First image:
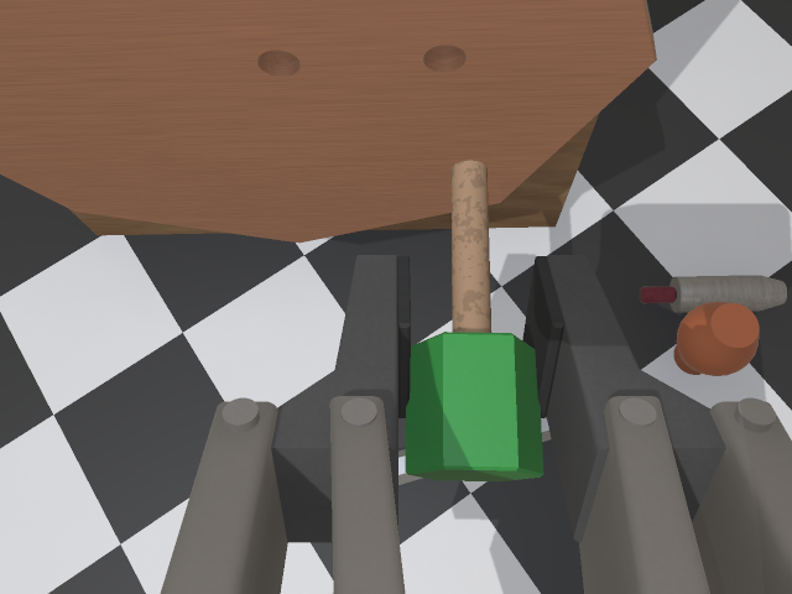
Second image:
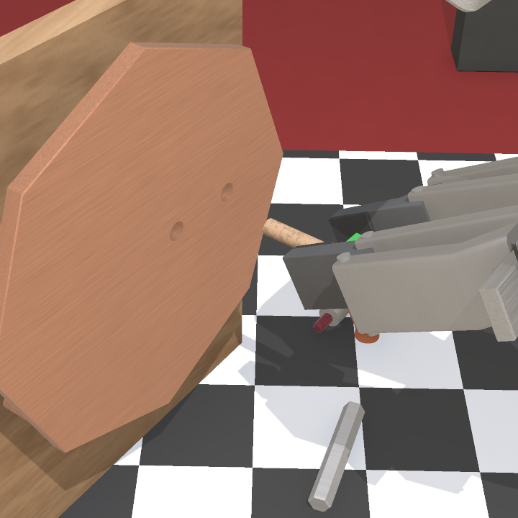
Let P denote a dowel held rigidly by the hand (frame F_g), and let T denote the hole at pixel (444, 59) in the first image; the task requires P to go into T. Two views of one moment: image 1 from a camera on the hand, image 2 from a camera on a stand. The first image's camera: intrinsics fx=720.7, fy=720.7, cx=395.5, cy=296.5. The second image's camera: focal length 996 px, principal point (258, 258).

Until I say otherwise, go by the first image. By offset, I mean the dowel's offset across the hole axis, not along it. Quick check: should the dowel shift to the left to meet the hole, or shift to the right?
It should shift to the left.
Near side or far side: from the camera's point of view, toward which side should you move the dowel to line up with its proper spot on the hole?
Near side
